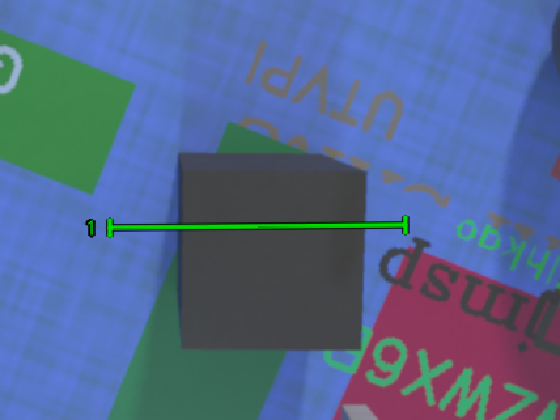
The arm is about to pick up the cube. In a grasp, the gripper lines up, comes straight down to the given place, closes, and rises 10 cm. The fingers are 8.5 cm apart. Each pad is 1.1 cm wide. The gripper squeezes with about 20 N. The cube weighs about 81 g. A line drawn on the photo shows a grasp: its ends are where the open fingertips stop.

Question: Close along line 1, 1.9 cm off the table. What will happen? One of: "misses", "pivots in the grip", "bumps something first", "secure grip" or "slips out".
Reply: secure grip
